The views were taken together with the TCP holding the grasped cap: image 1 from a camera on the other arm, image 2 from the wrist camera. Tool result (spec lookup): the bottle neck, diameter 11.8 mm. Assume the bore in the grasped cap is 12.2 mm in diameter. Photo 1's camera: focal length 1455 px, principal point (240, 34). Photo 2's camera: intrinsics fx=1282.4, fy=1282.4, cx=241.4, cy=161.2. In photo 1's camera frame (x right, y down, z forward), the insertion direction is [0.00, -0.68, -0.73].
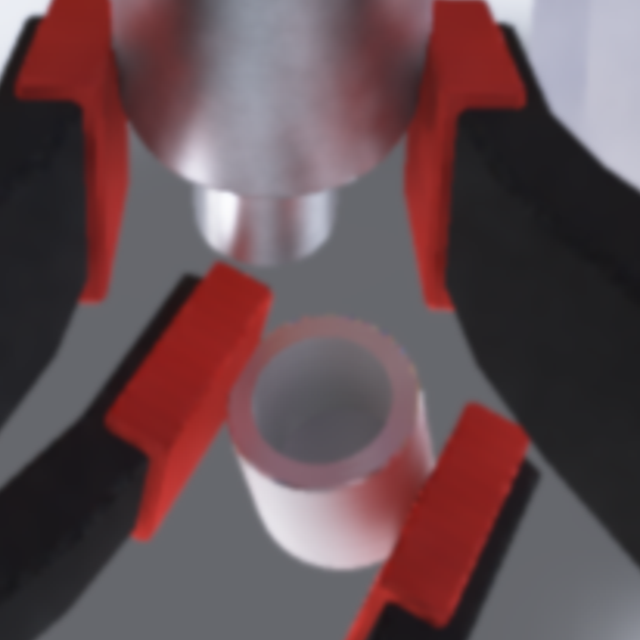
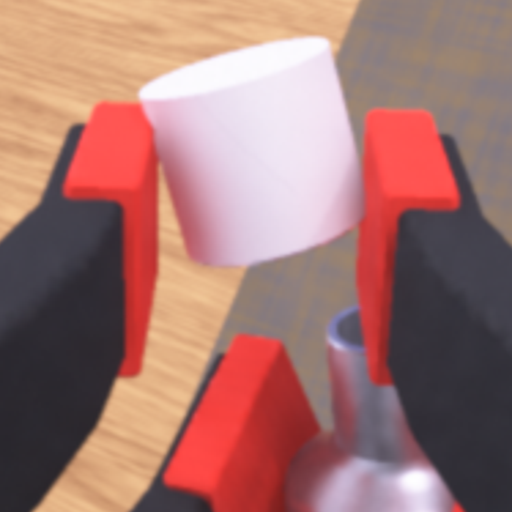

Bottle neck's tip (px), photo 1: (265, 208)
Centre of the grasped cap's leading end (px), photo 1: (321, 398)
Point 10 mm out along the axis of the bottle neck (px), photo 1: (263, 275)
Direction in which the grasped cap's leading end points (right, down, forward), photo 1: [-0.18, -0.68, -0.71]
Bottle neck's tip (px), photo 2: (385, 326)
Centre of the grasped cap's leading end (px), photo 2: (278, 230)
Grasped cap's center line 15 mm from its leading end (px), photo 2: (234, 70)
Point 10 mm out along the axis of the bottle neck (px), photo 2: (379, 230)
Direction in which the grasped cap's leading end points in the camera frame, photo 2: [0.26, 0.94, 0.23]
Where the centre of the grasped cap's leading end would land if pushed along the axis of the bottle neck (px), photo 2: (291, 365)
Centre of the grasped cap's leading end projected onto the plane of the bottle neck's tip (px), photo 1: (329, 313)

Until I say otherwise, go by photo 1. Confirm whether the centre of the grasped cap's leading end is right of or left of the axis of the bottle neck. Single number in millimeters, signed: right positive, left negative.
5.7

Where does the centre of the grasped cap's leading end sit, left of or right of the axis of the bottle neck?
Right

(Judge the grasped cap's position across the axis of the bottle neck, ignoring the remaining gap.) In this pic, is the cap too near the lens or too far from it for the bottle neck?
Too near

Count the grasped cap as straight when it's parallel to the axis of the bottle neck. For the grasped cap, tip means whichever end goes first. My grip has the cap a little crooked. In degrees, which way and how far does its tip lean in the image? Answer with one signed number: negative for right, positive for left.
11°

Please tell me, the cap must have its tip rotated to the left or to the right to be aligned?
To the right.

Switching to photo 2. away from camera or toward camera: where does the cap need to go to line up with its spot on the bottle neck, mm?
away from camera, 6.7 mm
